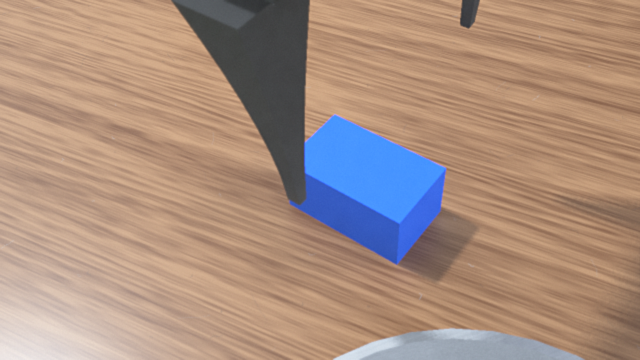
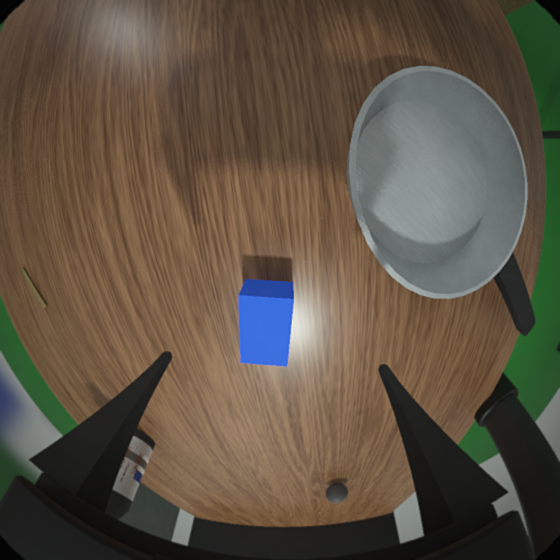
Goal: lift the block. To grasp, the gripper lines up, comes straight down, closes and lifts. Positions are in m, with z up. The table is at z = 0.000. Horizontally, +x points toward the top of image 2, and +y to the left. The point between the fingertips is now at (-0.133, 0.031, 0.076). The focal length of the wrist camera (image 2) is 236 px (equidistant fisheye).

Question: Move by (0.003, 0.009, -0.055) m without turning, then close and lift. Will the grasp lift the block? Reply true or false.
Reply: true
